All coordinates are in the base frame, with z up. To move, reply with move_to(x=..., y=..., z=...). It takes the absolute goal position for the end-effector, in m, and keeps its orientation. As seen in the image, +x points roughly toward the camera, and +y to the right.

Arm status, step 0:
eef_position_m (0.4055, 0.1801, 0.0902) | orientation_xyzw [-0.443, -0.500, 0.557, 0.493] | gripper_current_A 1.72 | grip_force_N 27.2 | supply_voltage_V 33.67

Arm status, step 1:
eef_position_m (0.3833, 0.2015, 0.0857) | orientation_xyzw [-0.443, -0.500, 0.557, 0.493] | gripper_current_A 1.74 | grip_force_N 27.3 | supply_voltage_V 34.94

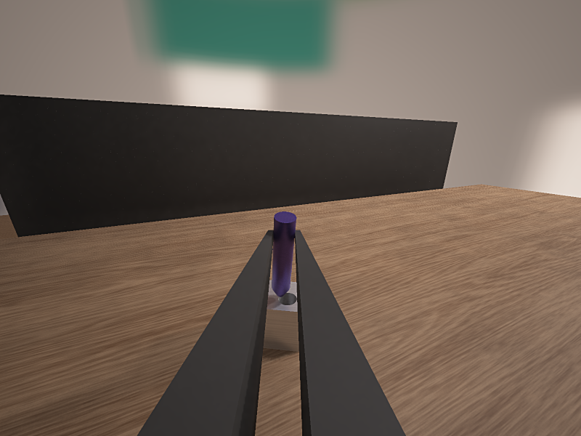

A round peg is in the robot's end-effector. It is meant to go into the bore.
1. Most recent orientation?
[-0.443, -0.500, 0.557, 0.493]
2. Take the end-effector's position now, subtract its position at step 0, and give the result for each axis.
(-0.0222, 0.0214, -0.0045)
